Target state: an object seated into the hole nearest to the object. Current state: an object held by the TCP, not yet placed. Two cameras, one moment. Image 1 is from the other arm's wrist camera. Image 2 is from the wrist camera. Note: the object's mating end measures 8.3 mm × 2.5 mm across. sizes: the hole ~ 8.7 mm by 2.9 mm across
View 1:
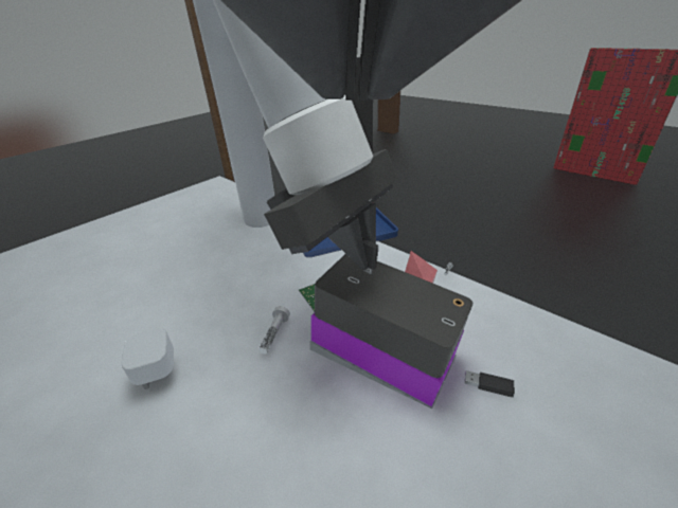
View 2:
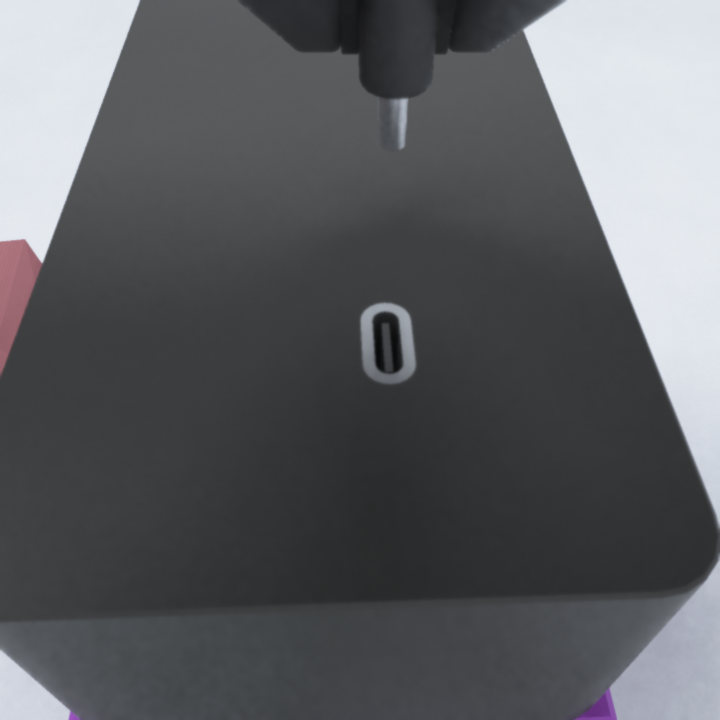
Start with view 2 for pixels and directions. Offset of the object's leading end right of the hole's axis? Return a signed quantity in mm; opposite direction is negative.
-0.5

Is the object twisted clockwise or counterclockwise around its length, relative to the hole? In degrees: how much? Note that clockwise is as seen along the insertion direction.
Clockwise, 2 degrees

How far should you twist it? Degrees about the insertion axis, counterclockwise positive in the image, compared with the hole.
+2

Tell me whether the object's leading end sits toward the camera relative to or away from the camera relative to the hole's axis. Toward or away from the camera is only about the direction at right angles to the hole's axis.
Away

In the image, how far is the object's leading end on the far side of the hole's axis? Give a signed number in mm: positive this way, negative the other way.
13.0

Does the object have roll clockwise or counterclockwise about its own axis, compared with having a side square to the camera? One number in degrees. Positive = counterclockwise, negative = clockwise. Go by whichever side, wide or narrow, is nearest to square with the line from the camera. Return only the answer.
3
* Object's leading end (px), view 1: (367, 271)
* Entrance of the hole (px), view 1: (353, 280)
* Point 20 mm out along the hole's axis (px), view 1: (355, 262)
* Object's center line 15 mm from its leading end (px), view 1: (369, 258)
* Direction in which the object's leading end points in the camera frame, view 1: [-0.04, 0.80, 0.60]
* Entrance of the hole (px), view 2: (387, 341)
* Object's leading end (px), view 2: (391, 128)
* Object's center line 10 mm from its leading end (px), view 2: (395, 24)
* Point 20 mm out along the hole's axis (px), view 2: (394, 178)
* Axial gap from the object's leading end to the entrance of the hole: 16.5 mm
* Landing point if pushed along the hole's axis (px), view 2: (386, 257)
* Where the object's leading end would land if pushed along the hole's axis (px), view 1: (365, 286)

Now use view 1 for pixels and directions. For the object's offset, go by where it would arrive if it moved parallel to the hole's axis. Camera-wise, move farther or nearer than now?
Farther
